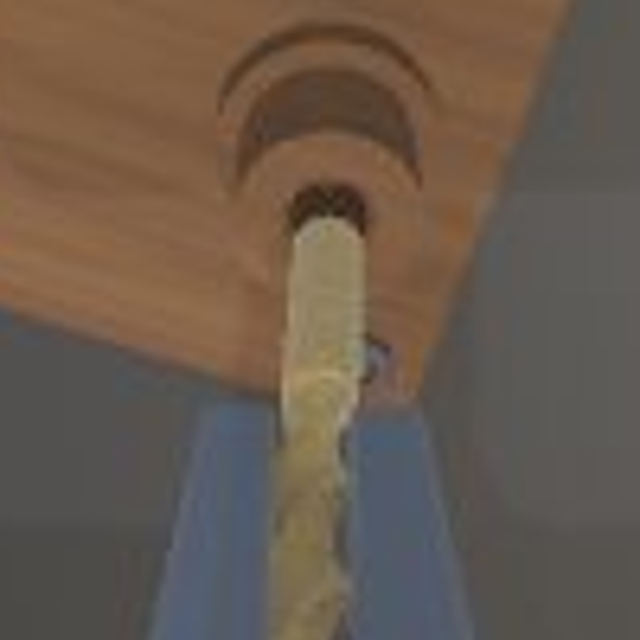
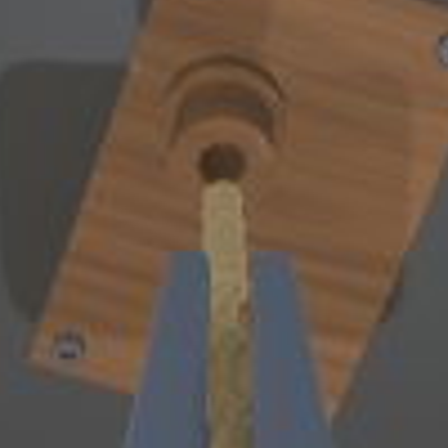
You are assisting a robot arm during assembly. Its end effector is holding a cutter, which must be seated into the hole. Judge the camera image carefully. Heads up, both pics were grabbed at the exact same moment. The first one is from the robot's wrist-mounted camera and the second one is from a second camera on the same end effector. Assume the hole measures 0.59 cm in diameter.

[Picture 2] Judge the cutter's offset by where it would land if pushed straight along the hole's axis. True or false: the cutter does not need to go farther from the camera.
True
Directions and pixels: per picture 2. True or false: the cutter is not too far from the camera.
False
